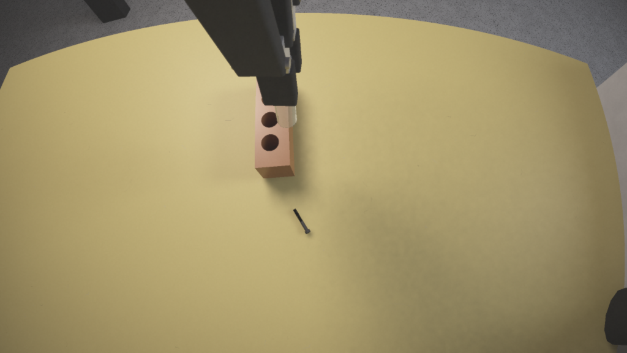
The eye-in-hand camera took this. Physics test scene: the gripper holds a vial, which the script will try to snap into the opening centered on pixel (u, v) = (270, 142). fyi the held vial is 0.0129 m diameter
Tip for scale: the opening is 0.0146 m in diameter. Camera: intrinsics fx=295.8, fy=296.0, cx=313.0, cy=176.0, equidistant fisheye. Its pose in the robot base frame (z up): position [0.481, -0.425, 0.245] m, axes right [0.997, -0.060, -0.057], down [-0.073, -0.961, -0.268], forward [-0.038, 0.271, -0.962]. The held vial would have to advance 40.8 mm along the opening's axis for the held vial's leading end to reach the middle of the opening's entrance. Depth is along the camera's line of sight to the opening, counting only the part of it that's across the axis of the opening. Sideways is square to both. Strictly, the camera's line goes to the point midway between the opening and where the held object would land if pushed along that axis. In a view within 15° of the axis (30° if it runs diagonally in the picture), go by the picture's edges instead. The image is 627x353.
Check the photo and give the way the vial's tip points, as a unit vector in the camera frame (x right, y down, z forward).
[0.00, 0.35, 0.94]

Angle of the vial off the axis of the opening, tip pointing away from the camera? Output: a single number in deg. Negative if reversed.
-3

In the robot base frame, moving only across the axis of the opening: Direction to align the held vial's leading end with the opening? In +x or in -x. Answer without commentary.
-x

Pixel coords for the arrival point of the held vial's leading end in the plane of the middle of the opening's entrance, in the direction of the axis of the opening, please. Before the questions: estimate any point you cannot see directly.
[294, 143]

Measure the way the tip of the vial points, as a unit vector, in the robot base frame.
[-0.07, -0.08, -0.99]

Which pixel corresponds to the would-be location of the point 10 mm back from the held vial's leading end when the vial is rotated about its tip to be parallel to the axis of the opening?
[284, 113]

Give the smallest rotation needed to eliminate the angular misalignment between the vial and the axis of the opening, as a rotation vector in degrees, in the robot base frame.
[5, -4, 0]

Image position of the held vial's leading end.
[287, 120]

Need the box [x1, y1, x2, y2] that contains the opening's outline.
[261, 134, 278, 151]

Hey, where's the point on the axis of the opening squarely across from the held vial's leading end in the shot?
[258, 119]

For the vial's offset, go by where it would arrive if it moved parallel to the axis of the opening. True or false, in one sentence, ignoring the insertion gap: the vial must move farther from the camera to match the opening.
True, it must move farther from the camera.

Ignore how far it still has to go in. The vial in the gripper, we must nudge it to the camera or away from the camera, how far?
Away from the camera, 8.8 mm.

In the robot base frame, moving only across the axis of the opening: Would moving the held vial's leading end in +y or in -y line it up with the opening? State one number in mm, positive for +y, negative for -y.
2.5

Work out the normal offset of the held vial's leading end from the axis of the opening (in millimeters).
19.6 mm
